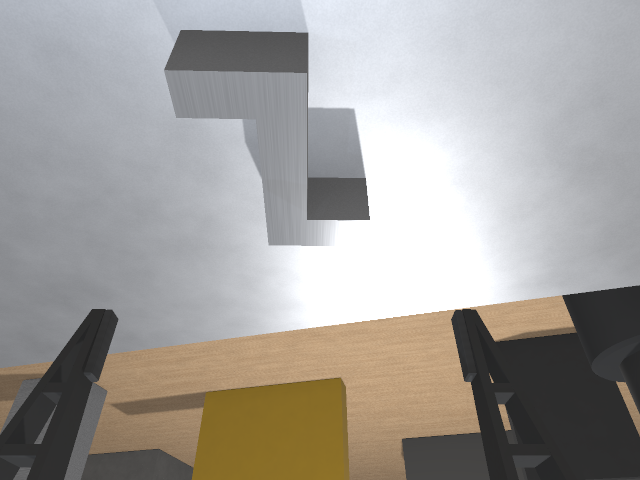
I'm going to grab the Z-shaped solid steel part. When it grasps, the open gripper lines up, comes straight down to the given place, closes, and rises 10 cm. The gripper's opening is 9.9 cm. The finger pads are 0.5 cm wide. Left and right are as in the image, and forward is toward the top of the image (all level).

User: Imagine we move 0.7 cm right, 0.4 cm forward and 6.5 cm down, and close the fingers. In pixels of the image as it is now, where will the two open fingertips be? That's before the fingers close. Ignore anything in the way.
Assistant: (179, 159) and (439, 159)

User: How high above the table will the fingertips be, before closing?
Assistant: 3.5 cm

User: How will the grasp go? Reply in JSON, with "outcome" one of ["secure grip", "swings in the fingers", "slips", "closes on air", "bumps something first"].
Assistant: {"outcome": "closes on air"}

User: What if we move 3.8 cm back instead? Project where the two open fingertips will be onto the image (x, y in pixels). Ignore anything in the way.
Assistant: (153, 368) and (429, 368)
